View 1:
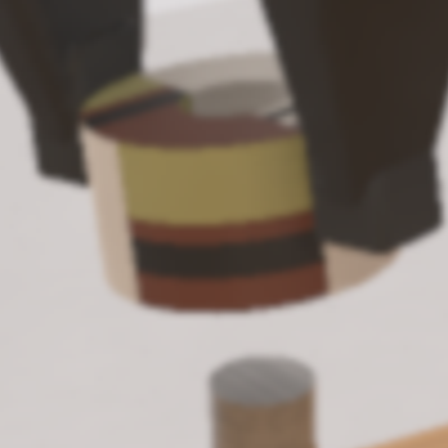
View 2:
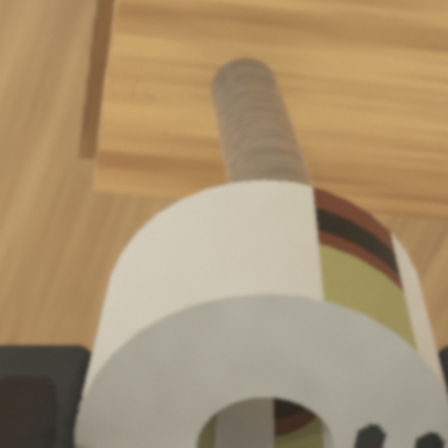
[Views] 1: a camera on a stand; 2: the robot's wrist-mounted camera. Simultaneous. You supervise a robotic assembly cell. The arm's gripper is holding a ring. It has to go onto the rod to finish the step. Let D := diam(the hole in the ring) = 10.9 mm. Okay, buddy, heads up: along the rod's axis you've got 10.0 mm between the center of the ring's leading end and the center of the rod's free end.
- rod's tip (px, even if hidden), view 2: [299, 291]
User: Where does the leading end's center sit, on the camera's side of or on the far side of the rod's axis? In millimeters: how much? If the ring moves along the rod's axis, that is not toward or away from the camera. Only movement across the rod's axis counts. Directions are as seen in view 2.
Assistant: camera's side, 6 mm
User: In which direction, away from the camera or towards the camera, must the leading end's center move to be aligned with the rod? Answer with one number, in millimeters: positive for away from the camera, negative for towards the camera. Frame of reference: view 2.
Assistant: 6
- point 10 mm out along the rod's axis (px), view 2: [316, 354]
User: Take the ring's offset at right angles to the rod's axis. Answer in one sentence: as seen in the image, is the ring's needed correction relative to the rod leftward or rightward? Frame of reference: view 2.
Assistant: Its needed correction is rightward.
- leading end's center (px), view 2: [264, 317]
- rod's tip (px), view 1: [261, 379]
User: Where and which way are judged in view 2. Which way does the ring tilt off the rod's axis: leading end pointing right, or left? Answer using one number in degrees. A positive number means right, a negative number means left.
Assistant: 7
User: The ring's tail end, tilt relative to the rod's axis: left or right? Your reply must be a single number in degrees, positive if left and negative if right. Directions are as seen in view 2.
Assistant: 7
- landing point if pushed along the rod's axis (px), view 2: [251, 257]
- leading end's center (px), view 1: [256, 257]
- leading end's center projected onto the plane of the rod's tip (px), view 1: [259, 347]
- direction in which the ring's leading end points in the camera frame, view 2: [0.00, -0.36, 0.93]
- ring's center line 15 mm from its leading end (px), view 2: [265, 438]
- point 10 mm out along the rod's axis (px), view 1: [258, 287]
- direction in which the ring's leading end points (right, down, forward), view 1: [0.07, 0.94, 0.34]
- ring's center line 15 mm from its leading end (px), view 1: [237, 112]
